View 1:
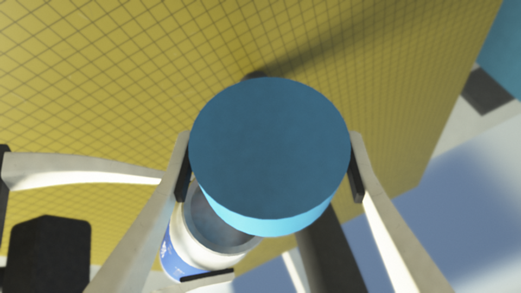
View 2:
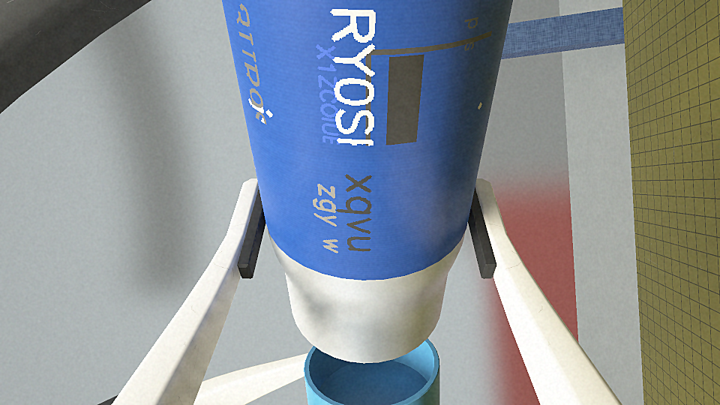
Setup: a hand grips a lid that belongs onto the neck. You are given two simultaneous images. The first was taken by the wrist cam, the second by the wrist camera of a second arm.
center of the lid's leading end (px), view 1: [269, 168]
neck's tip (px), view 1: [229, 207]
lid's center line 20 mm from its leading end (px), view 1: [269, 139]
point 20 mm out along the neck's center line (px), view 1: [242, 192]
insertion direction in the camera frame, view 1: [-0.35, 0.45, 0.82]
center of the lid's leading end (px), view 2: [371, 359]
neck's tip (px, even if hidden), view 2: [366, 296]
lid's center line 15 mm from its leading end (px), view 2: [373, 394]
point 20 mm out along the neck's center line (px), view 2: [366, 338]
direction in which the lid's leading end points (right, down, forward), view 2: [-0.06, -0.95, -0.31]
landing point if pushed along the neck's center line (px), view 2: [372, 283]
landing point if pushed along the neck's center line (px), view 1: [237, 202]
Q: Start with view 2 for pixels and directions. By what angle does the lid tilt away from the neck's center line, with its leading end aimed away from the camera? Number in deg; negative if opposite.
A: 20.5
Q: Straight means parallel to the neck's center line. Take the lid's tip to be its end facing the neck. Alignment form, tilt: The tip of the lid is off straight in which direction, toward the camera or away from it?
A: The tip is off straight by 20.5° away from the camera.
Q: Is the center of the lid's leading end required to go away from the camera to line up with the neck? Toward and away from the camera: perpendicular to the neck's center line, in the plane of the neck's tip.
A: no
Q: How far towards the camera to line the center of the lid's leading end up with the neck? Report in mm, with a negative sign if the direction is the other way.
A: 4
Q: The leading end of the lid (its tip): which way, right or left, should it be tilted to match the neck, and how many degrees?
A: Right, 3.9°
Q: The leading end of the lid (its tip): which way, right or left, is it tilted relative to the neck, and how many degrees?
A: Left, 3.9°
